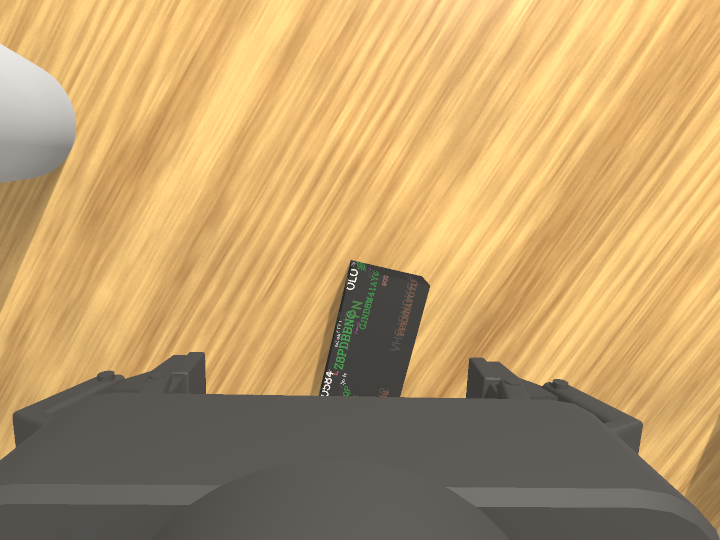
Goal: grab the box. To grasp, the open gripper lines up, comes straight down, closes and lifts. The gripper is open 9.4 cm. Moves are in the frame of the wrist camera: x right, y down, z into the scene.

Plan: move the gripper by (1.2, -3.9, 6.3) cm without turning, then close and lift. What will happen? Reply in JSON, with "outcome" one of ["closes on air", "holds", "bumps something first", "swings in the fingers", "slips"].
{"outcome": "holds"}

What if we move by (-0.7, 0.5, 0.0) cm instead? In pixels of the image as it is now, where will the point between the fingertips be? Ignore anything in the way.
(317, 397)

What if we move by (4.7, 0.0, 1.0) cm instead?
(460, 377)
